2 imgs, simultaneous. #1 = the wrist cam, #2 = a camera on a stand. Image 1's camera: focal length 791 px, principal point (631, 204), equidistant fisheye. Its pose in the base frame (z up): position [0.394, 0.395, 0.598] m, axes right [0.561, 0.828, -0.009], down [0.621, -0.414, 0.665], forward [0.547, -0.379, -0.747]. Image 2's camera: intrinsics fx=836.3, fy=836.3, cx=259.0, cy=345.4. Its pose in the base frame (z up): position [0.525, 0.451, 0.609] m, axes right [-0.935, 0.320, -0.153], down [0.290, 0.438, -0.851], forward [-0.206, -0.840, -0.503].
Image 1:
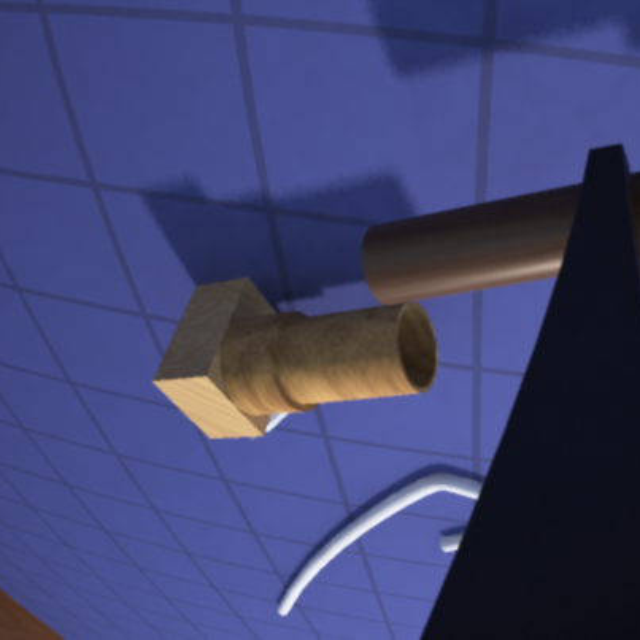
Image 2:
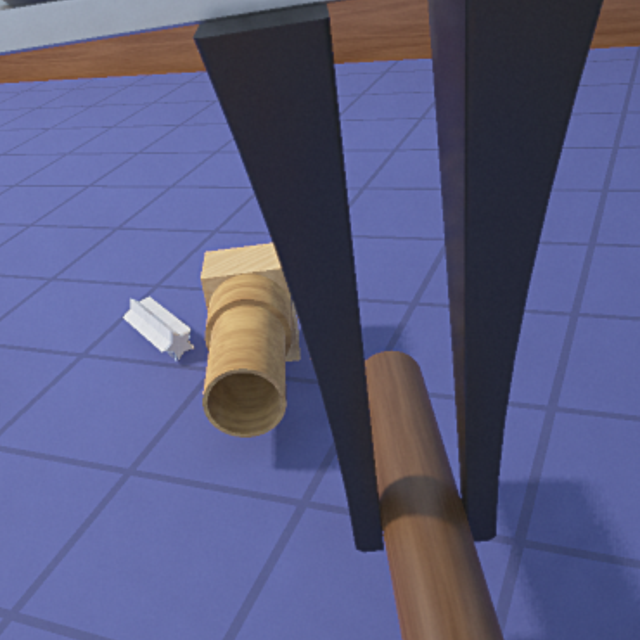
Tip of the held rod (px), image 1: (382, 264)
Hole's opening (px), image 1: (417, 346)
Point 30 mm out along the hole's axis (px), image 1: (533, 331)
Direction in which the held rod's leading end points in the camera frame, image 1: [-0.97, 0.18, 0.18]
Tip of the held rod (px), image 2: (389, 378)
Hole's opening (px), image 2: (244, 403)
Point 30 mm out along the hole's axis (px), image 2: (239, 476)
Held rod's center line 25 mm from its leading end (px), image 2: (403, 440)
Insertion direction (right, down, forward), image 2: [0.02, -0.51, 0.86]
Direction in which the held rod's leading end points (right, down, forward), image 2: [0.00, -0.50, 0.86]
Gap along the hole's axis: 13 mm
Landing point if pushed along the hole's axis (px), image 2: (383, 352)
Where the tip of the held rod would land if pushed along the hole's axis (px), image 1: (329, 273)
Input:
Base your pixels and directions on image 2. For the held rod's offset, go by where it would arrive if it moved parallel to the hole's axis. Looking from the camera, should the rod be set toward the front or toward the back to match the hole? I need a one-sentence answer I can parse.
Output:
It should be set toward the back.
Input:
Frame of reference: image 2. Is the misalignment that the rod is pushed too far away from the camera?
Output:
No
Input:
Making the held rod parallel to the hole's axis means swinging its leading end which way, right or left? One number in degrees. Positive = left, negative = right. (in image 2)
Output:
-0.9
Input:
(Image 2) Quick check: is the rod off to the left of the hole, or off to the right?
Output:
It's off to the right.
